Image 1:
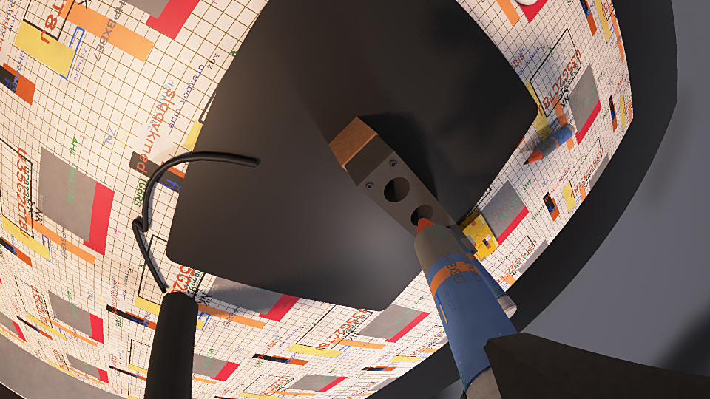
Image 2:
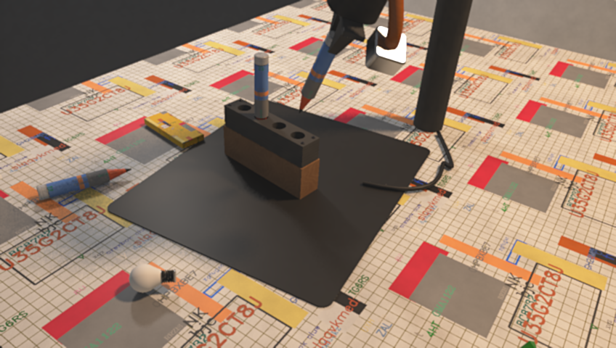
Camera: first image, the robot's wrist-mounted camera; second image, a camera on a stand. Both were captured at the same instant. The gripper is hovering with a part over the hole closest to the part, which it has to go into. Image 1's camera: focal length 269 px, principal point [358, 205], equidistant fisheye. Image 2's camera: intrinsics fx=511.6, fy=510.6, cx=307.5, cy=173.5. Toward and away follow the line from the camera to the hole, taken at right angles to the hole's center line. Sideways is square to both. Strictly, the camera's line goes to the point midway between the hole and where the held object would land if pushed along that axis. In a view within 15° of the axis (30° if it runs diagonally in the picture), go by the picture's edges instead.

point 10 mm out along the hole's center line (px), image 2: [298, 128]
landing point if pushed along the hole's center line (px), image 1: [396, 189]
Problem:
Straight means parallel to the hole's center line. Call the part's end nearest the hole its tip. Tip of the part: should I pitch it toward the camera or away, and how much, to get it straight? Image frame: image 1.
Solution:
Toward, 20.7°
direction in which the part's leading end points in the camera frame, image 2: [-0.35, 0.64, 0.69]
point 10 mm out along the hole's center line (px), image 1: [403, 197]
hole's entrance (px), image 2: [297, 135]
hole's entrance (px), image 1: [397, 190]
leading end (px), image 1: [419, 217]
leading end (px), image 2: [299, 112]
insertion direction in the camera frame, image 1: [-0.29, -0.52, 0.80]
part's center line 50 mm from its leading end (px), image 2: [314, 80]
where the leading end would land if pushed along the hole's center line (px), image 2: [298, 135]
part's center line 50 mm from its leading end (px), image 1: [446, 267]
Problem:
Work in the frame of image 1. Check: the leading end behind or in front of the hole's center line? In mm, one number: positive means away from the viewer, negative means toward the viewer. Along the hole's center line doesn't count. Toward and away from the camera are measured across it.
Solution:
-1
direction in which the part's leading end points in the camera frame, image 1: [0.00, -0.34, 0.94]
